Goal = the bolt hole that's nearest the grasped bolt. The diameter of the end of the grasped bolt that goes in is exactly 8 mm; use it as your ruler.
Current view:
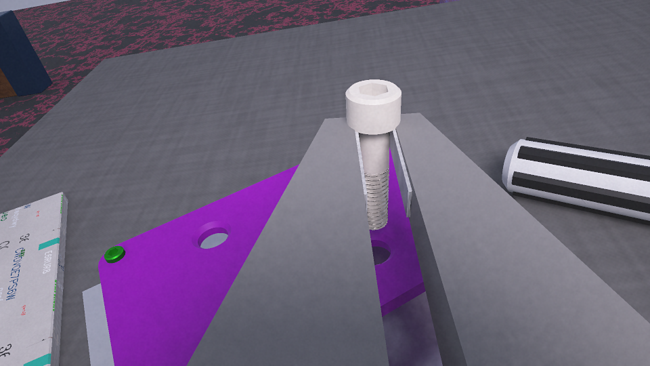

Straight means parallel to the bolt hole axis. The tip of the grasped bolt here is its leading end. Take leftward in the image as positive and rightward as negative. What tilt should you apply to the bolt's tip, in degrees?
-6.2°
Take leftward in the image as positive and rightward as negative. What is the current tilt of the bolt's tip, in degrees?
6.2°
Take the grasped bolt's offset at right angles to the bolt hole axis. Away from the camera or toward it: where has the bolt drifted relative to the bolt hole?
Away from it
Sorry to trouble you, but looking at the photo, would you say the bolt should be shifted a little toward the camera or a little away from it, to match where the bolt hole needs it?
toward
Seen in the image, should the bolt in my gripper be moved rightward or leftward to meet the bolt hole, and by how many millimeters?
Leftward, 1 mm
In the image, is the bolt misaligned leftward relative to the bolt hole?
No
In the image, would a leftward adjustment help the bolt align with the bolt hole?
Yes
